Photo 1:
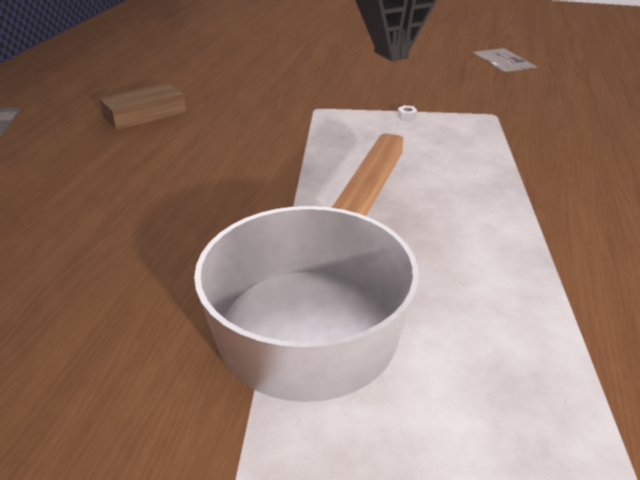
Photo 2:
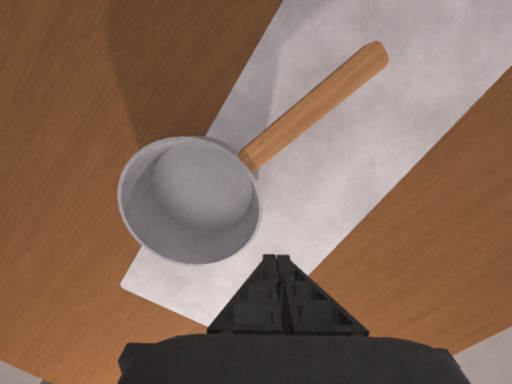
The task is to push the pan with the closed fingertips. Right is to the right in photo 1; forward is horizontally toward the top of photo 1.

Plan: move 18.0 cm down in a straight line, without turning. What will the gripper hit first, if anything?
The pan
